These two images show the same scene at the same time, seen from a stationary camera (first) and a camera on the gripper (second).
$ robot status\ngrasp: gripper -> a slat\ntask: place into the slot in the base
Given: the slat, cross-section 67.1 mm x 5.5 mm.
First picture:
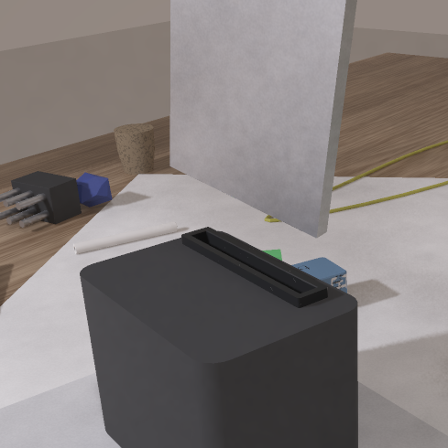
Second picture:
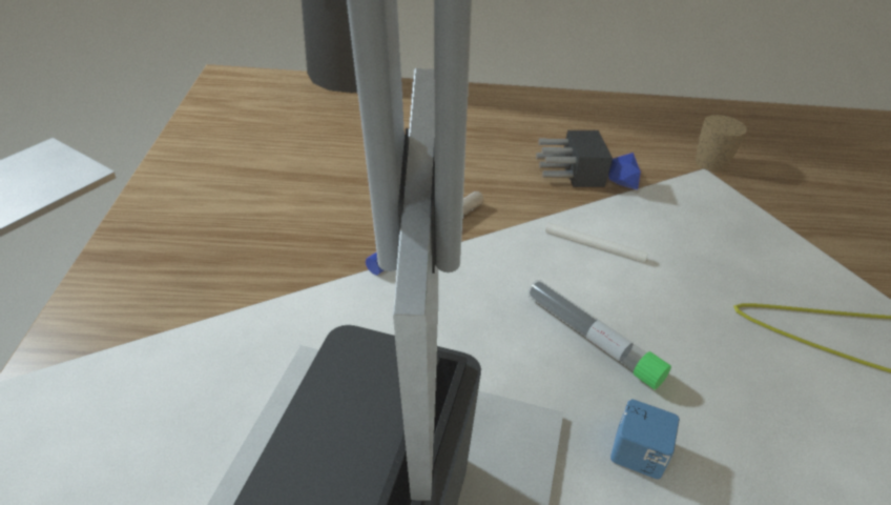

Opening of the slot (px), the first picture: [248, 258]
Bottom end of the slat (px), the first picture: [244, 198]
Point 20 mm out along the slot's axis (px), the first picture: [245, 206]
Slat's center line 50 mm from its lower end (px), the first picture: [253, 57]
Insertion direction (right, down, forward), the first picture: [0.03, 0.90, 0.42]
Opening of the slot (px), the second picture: [423, 434]
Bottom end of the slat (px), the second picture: [426, 391]
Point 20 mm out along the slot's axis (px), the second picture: [426, 397]
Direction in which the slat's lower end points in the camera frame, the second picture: [-0.01, 0.62, 0.79]
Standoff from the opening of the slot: 2.30 cm
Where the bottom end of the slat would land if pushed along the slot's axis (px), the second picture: [423, 434]
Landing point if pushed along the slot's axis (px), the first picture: [248, 258]
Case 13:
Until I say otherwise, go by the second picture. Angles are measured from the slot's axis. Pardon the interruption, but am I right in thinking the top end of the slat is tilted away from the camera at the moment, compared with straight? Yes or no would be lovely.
No
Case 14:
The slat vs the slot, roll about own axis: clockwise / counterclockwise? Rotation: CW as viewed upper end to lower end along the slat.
Counterclockwise
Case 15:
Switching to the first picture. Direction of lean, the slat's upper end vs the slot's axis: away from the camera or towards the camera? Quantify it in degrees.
Towards, 10 degrees
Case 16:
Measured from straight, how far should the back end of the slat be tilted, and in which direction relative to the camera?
10°, away from the camera
